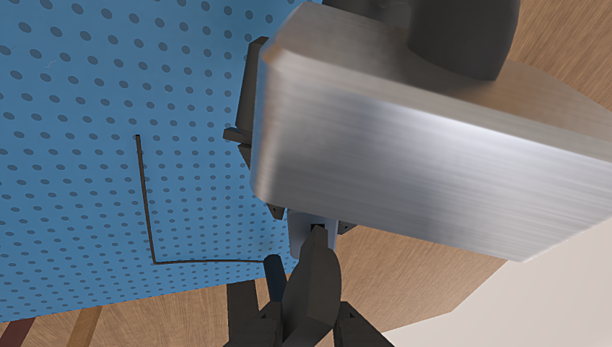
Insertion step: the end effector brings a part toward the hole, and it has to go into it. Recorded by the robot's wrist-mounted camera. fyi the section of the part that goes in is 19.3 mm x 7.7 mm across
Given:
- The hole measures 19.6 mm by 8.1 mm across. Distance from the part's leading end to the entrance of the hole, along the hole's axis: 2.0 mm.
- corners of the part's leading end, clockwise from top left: (316, 224), (327, 229), (312, 250), (301, 245)

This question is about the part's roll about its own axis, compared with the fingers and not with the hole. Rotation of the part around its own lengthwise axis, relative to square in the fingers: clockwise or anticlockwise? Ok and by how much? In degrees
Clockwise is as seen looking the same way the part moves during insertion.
27° clockwise

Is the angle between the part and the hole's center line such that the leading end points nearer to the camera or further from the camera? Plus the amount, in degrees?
12° further

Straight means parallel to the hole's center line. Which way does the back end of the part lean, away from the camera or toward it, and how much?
Toward the camera, 12 degrees.

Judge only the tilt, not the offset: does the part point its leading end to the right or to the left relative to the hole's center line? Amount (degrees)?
4° right

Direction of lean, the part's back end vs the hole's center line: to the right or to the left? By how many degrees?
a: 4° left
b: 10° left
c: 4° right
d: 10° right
a
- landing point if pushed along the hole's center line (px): (314, 235)
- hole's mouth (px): (317, 234)
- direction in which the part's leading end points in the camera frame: [0.09, -0.46, 0.88]
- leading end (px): (314, 237)
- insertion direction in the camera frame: [0.01, -0.63, 0.78]
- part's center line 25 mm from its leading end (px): (311, 273)

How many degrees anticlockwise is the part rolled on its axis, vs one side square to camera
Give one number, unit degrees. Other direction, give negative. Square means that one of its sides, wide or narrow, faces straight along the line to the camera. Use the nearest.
-24

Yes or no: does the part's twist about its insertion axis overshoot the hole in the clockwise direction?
Yes

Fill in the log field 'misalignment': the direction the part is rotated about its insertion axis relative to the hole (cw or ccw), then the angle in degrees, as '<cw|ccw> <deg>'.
cw 27
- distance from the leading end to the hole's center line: 1.9 mm
